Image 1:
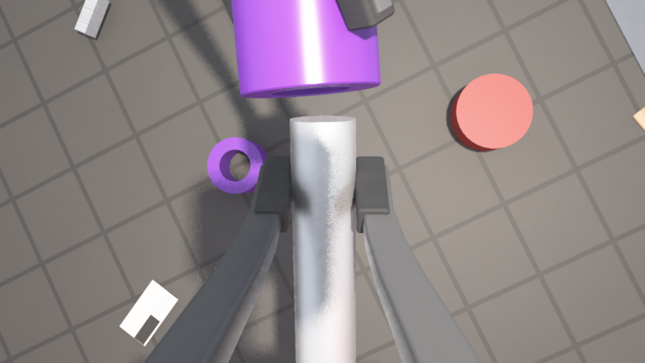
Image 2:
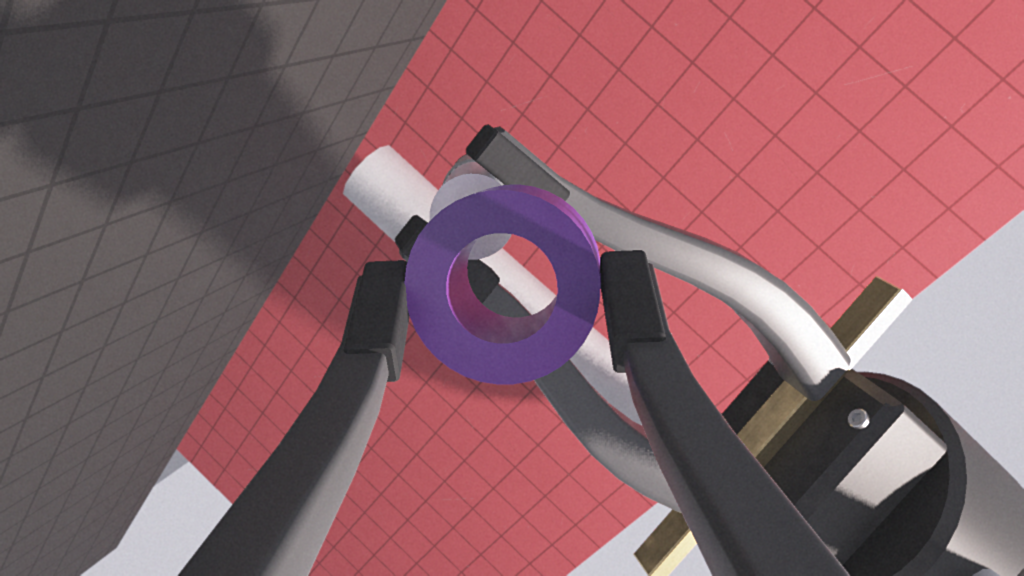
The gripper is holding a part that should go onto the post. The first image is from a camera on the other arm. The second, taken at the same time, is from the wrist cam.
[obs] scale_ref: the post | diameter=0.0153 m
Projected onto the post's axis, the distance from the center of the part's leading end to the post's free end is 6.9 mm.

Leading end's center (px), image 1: (310, 91)
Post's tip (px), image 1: (322, 118)
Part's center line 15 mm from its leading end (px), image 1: (304, 17)
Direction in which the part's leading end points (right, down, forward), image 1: [0.08, 0.99, 0.10]
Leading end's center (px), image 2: (514, 270)
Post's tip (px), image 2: (472, 217)
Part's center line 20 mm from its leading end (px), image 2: (501, 288)
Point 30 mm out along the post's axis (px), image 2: (470, 237)
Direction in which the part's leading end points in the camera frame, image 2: [0.10, -0.16, 0.98]
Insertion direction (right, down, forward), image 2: [-0.04, -0.18, 0.98]
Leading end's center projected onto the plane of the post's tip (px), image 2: (513, 264)
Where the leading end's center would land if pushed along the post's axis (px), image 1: (311, 124)
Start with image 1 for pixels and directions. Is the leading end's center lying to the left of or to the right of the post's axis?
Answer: Left
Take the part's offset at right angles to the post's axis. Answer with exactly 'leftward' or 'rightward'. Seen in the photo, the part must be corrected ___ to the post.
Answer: rightward
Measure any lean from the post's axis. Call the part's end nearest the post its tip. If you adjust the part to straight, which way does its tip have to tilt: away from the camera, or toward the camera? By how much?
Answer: Away from the camera, 7 degrees
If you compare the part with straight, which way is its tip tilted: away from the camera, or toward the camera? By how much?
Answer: Toward the camera, 7 degrees
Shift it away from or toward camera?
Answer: Away
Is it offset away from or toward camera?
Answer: Toward
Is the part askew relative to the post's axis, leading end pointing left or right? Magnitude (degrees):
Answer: Right, 4°
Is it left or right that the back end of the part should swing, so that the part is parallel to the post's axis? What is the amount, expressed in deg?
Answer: Right, 4°
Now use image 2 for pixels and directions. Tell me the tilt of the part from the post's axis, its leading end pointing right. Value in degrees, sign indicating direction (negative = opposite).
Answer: 8
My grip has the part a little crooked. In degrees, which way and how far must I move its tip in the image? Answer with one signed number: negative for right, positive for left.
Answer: 8°
